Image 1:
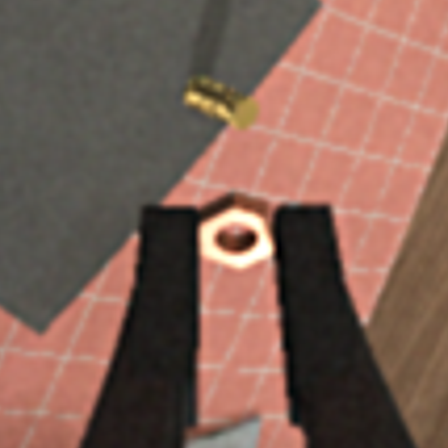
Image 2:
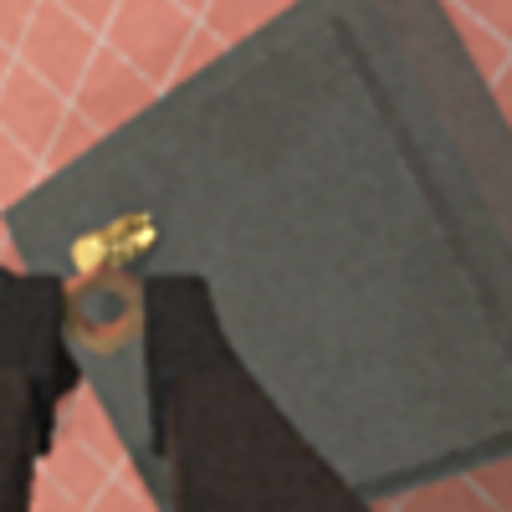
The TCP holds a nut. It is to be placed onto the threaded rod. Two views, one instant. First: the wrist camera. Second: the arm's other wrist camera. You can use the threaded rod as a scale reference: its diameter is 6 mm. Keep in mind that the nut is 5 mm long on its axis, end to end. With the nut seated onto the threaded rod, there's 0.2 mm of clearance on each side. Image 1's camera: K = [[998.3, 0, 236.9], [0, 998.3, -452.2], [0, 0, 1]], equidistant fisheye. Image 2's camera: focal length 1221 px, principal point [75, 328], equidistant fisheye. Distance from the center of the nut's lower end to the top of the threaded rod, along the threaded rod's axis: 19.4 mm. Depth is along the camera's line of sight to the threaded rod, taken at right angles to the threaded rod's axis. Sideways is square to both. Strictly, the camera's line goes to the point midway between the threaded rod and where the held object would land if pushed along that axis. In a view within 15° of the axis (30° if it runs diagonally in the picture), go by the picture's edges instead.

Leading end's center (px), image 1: [236, 217]
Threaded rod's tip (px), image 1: [246, 114]
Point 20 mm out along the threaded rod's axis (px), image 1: [333, 151]
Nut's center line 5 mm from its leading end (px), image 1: [236, 238]
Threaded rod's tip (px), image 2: [88, 256]
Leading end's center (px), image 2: [103, 301]
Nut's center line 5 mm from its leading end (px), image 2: [103, 313]
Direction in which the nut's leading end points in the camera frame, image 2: [0.02, -0.31, 0.95]
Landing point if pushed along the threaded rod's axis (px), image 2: [190, 256]
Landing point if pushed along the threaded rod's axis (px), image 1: [155, 171]

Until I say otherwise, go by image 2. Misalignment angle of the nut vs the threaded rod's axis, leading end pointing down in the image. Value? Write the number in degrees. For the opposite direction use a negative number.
-14

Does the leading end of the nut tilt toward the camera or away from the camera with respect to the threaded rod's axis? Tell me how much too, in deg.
37° away

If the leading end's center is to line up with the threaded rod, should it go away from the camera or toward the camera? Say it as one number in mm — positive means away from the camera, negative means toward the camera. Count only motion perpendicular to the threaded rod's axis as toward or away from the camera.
18.1

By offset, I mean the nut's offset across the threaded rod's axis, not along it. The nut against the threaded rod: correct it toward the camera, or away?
away

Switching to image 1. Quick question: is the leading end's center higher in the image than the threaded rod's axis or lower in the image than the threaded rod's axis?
Lower
